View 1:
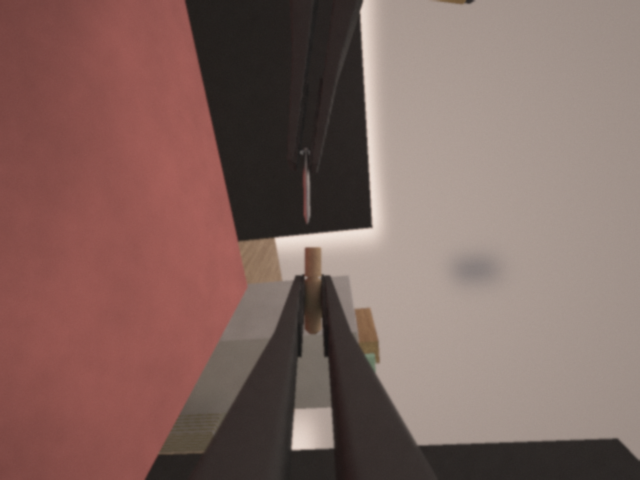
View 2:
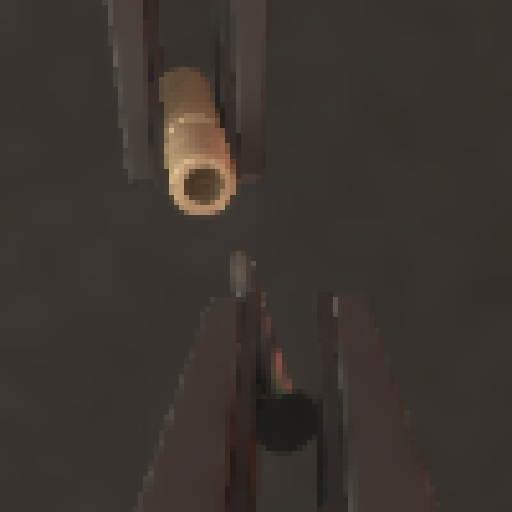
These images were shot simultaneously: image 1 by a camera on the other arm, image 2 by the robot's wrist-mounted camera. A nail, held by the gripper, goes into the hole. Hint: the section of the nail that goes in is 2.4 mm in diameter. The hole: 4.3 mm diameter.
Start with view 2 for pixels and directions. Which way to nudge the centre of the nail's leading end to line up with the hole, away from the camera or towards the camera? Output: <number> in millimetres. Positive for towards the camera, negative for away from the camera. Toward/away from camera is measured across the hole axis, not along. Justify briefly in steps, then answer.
View 2: leading end at (237, 251), hole at (204, 185)
View 1: leading end at (307, 223), hole at (312, 247)
Let g be the gap along the axis, d the offset away from view 2's camera, and s the offset to the right in view 2
s ≈ 1.7 mm
In view 2 it looks 7.2 mm out along the axis: 0.36 g + 0.93 d - 0.01 s = 7.2
In view 1 it looks 10.0 mm out along the axis: 1.0 g = 10.0
Solving: g = 10.0 mm, d = 3.9 mm
So: 3.9

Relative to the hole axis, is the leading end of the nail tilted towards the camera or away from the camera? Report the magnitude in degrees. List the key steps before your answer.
If it were straight, the nail would be seen about 24° from end-on
It's seen about 26° from end-on
Its back end leans 26 - 24 = 2° away from the camera, so its leading end points towards the camera
So: towards, 2°

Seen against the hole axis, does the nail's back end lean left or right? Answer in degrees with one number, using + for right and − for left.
1

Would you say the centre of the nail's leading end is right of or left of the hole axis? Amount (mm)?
right, 1.7 mm

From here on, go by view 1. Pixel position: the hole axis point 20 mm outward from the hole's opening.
(312, 199)

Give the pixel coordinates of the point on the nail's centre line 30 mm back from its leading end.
(305, 155)

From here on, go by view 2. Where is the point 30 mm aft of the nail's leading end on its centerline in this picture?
(281, 408)

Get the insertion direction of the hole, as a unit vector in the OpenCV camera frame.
[-0.16, -0.32, 0.93]

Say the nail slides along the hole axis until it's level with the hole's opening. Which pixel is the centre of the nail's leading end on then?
(227, 215)

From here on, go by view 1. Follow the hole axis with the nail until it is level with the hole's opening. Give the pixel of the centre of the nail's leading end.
(307, 247)

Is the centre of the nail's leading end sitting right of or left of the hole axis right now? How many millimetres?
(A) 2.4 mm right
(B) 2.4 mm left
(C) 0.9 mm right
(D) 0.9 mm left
B

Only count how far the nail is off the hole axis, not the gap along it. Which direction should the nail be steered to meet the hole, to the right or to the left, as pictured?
It should be steered to the right.

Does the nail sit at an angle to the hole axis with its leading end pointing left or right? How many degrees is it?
right, 1°
